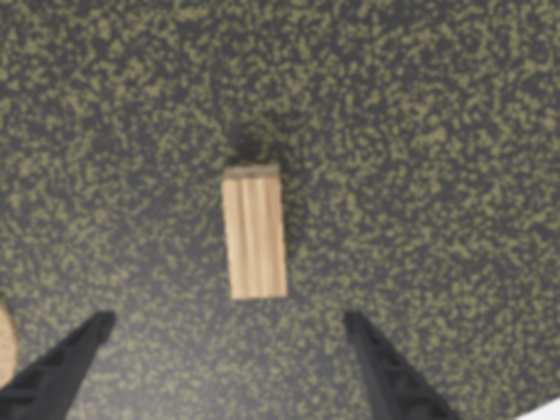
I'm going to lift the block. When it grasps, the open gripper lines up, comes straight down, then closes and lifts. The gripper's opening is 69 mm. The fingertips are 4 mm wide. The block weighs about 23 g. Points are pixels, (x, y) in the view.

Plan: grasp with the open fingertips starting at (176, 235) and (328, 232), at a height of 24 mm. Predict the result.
It's held firmly, and lifts cleanly.
